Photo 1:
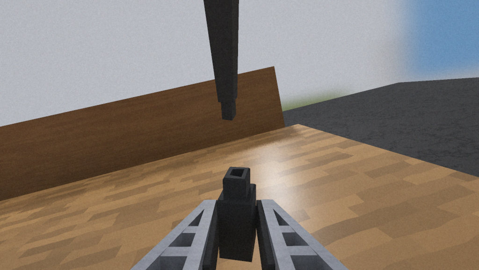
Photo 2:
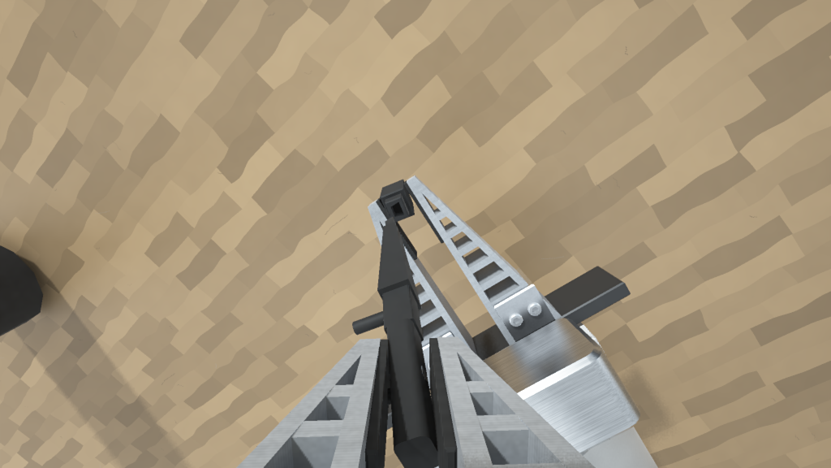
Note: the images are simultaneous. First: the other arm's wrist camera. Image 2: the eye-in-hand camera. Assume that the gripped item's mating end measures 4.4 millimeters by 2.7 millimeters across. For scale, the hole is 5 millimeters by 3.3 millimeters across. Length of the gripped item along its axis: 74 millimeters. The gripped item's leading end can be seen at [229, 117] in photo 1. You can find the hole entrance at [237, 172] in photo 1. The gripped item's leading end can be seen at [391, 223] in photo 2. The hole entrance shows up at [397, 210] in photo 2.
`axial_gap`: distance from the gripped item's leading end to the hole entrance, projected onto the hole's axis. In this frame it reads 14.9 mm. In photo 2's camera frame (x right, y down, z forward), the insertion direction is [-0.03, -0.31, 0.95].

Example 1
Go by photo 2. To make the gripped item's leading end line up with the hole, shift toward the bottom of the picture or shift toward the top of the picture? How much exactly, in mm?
Up, 0.5 mm

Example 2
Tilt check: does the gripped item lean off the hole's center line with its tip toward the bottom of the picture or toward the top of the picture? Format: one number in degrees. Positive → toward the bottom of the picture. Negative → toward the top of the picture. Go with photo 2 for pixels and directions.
-8

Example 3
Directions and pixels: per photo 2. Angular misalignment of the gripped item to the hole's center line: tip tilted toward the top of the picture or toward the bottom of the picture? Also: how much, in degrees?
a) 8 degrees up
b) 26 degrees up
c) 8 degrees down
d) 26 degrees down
a

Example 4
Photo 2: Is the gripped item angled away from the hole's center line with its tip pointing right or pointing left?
Left
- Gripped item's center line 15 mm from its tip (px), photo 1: [225, 54]
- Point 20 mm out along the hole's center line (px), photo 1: [234, 96]
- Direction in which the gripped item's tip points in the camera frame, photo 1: [0.04, 0.91, 0.42]
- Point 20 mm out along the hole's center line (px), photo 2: [396, 227]
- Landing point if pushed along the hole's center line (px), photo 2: [392, 211]
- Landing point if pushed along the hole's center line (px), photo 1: [230, 171]
